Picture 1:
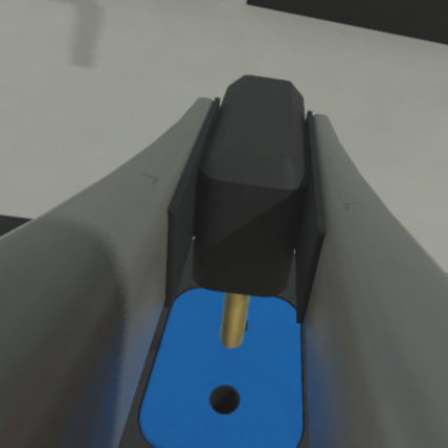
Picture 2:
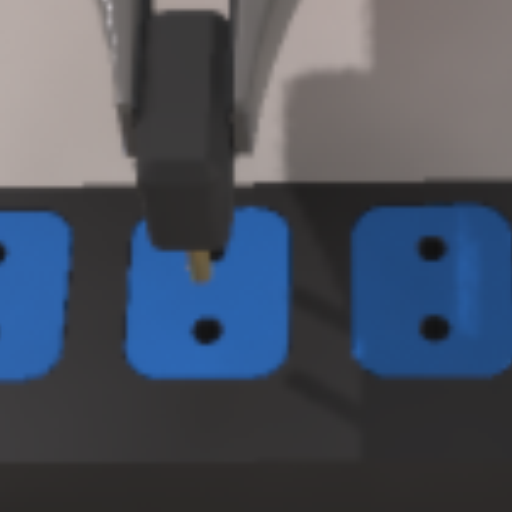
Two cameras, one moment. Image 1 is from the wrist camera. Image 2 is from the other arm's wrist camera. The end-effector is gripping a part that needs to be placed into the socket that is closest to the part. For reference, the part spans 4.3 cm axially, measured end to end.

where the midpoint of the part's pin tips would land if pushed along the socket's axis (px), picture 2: [210, 288]
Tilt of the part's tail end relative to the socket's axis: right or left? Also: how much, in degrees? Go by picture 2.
0°
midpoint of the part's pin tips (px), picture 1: [236, 301]
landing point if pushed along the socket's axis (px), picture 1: [228, 360]
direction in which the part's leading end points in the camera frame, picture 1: [-0.14, 0.88, 0.45]
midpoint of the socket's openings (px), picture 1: [230, 358]
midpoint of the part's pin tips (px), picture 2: [203, 234]
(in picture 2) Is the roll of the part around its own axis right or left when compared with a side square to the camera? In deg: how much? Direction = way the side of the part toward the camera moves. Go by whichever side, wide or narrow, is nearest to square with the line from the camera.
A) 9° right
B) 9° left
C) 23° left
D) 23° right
B
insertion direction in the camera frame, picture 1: [-0.14, 0.88, 0.46]
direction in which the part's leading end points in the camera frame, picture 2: [0.04, 0.47, 0.88]
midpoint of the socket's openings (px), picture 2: [209, 290]
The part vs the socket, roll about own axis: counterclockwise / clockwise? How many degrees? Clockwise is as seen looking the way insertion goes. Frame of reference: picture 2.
0°
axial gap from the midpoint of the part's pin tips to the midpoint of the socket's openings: 18.5 mm
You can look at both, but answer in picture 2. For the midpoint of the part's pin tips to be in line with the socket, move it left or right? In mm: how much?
left, 0.4 mm
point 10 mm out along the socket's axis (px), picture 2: [204, 261]
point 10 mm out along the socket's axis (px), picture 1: [234, 328]
